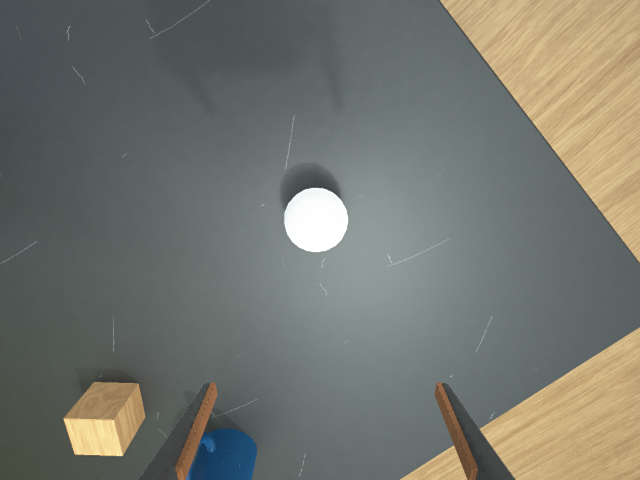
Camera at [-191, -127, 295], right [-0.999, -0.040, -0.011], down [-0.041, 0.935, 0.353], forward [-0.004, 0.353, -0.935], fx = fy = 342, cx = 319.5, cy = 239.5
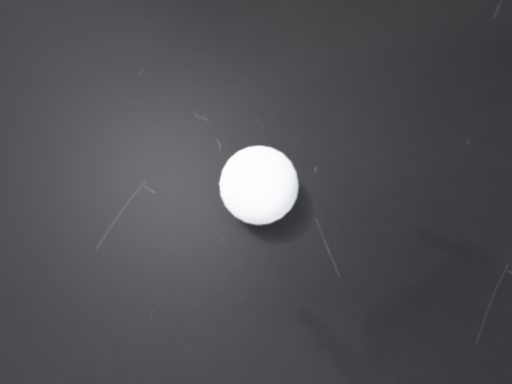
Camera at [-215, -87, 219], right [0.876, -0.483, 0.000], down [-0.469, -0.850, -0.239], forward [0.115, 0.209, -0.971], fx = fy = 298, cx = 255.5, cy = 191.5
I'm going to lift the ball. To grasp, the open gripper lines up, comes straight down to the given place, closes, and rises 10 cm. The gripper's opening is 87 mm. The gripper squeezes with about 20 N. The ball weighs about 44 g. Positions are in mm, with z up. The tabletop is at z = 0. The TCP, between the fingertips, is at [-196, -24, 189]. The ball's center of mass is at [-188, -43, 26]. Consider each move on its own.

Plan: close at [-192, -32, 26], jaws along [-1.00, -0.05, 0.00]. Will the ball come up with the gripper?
Yes.

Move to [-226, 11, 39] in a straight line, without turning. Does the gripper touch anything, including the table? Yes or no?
No

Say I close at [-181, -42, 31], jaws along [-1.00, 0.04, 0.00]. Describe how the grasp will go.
It's held firmly, and lifts cleanly.

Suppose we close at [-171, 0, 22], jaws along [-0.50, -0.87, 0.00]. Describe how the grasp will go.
A finger hits the ball on the way in.

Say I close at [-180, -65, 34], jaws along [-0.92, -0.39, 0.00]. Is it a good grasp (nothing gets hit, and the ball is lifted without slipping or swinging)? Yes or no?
No

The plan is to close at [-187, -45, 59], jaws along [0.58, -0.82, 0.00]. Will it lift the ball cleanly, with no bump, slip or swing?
No.

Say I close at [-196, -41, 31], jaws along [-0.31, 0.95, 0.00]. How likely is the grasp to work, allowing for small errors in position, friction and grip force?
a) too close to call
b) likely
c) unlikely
b

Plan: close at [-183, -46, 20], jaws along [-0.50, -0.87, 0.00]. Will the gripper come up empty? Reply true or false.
false

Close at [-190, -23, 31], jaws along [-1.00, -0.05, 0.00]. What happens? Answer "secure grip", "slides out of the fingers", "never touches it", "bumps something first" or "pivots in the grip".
slides out of the fingers

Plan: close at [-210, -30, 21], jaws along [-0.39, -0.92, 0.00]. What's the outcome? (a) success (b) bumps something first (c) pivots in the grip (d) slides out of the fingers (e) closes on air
d

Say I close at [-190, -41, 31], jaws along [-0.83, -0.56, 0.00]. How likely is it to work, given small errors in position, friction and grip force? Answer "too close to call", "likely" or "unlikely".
likely

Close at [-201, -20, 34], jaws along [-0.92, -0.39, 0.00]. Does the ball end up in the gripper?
No
